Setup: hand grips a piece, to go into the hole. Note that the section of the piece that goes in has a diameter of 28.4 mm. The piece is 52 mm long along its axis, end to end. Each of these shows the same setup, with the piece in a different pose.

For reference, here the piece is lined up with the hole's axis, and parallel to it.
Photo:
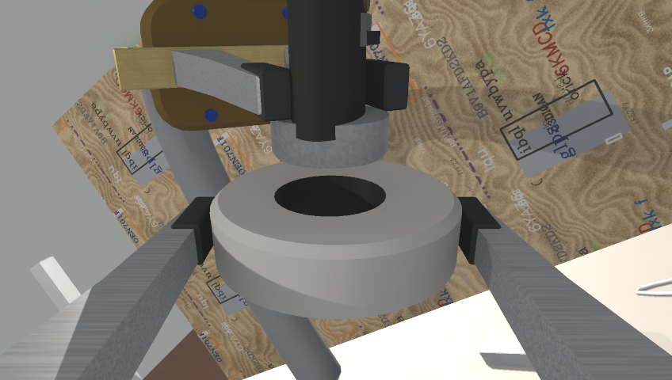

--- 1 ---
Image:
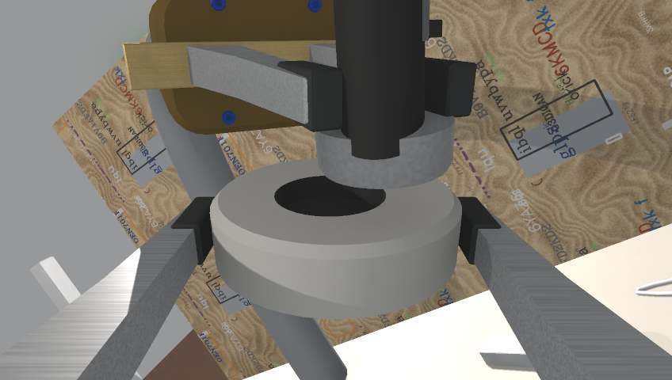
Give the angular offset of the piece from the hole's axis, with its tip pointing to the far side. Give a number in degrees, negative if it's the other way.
3

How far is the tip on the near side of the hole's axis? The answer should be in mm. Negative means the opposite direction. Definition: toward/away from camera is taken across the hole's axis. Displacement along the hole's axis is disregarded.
14.0

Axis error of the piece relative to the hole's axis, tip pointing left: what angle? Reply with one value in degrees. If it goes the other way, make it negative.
-4

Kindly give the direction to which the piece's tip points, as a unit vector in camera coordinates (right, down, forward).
[0.07, 0.92, 0.40]

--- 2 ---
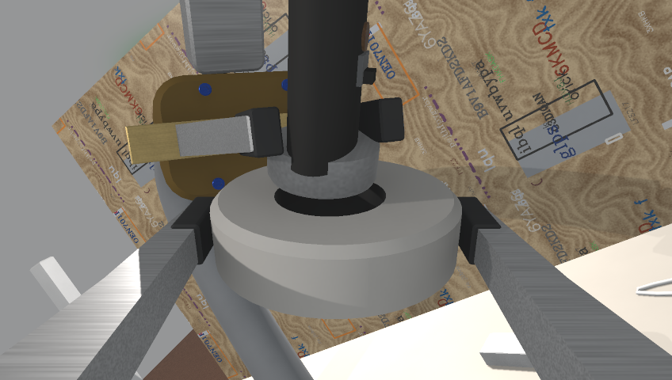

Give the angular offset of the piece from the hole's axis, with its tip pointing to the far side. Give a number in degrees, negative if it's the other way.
6

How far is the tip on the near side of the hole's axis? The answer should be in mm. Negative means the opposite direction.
-3.8

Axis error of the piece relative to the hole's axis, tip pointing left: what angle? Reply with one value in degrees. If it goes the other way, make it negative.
3

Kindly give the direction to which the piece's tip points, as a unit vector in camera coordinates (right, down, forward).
[-0.06, 0.89, 0.45]

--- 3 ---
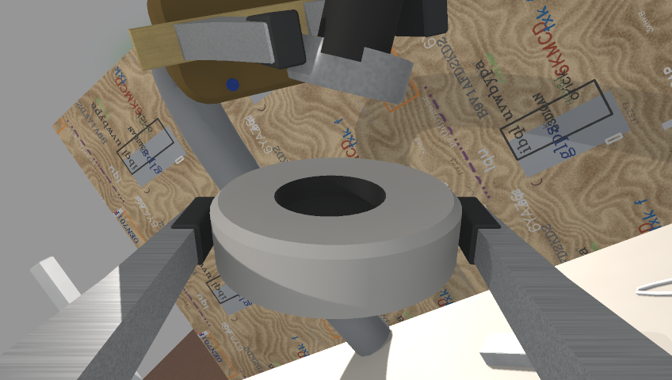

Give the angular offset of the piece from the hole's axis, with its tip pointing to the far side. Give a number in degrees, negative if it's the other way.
-6

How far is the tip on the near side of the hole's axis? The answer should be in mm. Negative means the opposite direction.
-1.6

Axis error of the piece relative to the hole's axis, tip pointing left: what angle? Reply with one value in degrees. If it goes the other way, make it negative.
13

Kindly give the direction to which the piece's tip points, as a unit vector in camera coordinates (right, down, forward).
[-0.23, 0.94, 0.25]

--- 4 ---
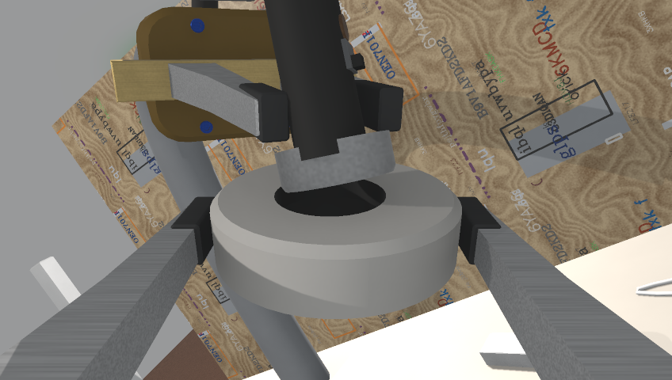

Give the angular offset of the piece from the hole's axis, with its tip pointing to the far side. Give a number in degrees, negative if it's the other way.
-16

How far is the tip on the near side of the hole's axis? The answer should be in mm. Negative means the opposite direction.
3.4

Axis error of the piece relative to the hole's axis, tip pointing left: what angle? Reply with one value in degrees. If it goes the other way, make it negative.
-11

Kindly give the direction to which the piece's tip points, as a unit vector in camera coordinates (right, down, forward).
[0.20, 0.98, 0.08]

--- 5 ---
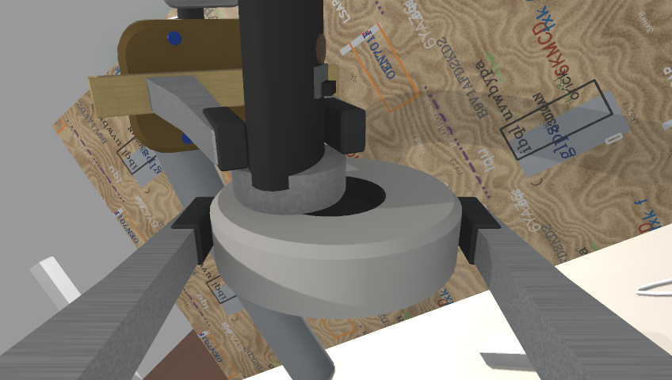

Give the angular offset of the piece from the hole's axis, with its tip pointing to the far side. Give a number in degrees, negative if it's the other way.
1

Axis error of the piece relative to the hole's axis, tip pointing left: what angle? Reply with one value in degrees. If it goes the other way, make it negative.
1

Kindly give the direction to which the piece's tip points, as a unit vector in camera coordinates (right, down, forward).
[-0.01, 0.93, 0.38]

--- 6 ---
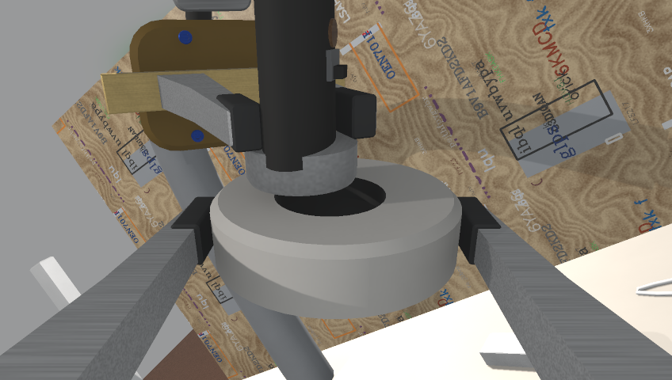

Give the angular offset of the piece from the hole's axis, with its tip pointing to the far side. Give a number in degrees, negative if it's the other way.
0

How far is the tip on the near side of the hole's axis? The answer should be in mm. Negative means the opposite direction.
-3.0

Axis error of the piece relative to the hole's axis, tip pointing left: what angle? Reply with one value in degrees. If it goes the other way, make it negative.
0

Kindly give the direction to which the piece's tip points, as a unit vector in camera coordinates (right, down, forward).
[0.00, 0.93, 0.36]

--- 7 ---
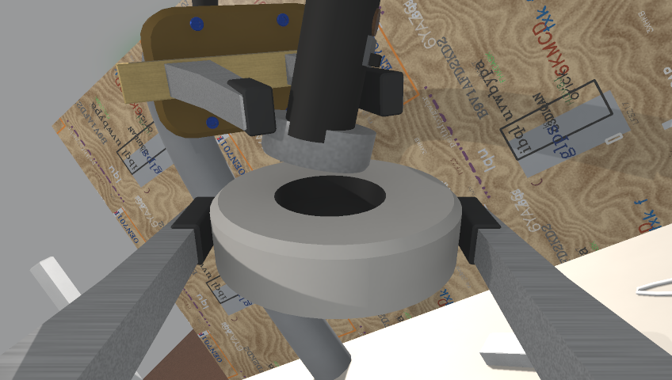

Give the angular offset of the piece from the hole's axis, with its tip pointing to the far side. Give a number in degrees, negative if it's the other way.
-5

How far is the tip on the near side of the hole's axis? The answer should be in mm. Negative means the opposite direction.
-4.8

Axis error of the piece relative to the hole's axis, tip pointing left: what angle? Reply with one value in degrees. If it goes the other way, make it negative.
12

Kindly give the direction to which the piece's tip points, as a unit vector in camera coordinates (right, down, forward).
[-0.19, 0.94, 0.26]
